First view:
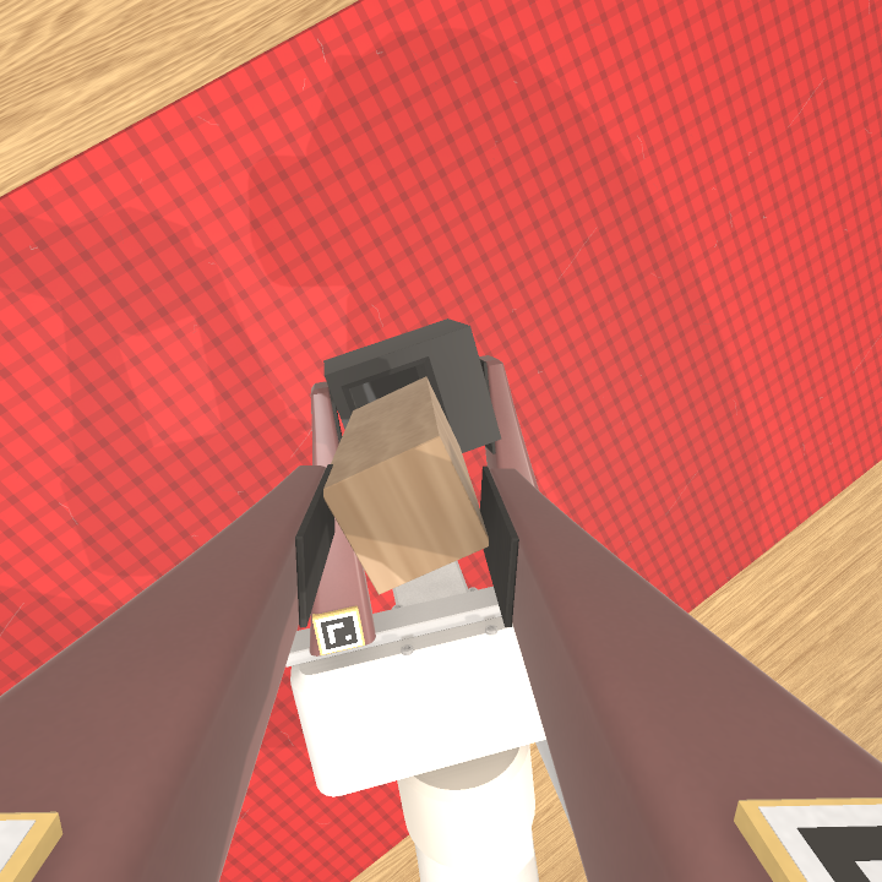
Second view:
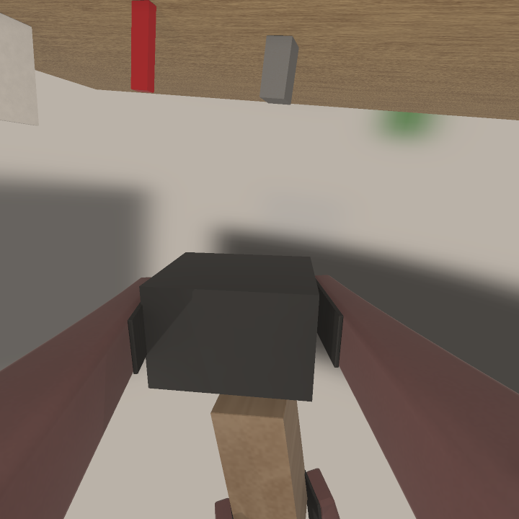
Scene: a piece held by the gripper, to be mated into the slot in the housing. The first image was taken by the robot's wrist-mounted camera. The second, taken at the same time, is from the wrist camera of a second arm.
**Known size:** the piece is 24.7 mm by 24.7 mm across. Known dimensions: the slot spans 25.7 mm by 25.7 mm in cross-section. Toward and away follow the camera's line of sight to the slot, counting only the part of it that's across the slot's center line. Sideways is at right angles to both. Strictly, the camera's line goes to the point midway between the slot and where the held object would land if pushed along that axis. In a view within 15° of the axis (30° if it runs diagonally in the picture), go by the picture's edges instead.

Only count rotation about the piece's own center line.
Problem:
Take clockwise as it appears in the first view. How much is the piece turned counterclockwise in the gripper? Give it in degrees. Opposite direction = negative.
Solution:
27

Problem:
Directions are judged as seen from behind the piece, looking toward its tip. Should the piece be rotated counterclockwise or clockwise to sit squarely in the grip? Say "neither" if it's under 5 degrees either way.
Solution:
clockwise
